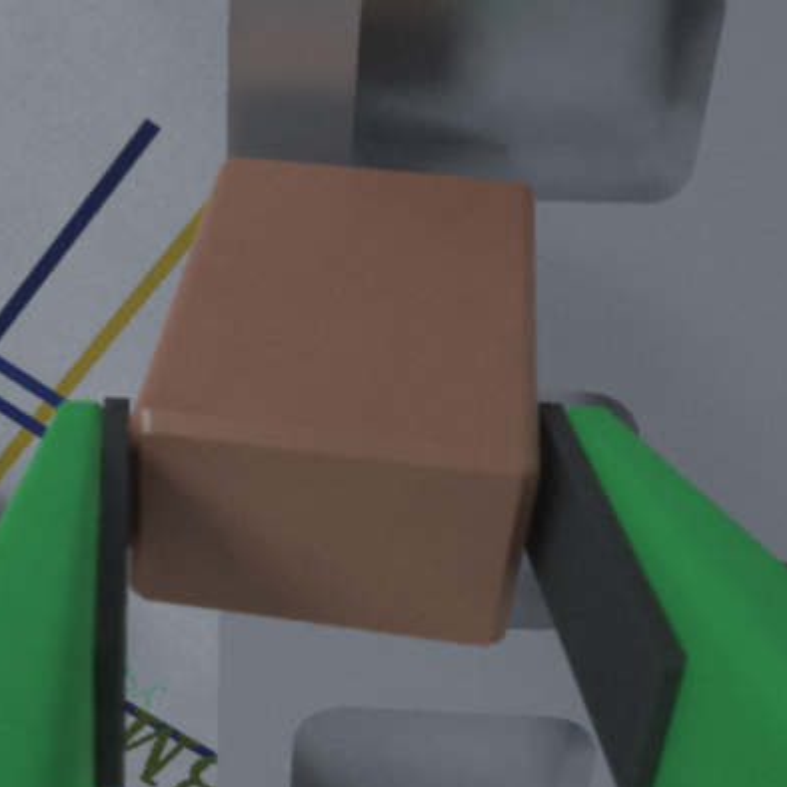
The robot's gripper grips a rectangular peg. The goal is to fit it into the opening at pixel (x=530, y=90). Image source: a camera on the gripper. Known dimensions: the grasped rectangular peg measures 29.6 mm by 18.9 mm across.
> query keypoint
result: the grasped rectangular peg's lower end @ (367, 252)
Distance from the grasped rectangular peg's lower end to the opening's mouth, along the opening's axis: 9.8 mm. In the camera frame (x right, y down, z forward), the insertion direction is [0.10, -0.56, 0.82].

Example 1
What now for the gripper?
Swing the rectangular peg's back end 7° to the right, pivoting on its leading end. Shift the rectangular peg 18.2 mm to the right and 8.2 mm nearer to the camera. Then push it straight in.
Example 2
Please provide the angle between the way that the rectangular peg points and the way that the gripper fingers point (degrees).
13
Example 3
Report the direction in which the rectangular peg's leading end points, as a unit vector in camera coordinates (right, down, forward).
[0.20, -0.60, 0.77]
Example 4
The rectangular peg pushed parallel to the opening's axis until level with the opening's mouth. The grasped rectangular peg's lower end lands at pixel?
(364, 211)
